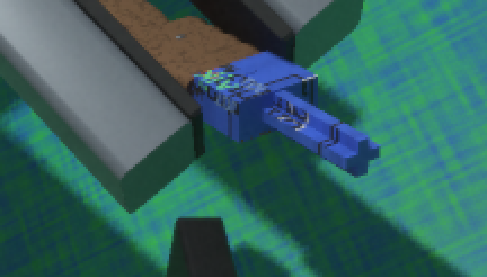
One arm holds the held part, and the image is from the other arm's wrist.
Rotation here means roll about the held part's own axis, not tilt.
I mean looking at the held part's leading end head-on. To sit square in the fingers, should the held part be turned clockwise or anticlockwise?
Anticlockwise
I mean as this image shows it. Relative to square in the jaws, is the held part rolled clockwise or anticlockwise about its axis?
Clockwise
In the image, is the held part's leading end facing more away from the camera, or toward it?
Toward
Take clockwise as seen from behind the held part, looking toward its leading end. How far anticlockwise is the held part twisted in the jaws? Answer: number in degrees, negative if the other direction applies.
25
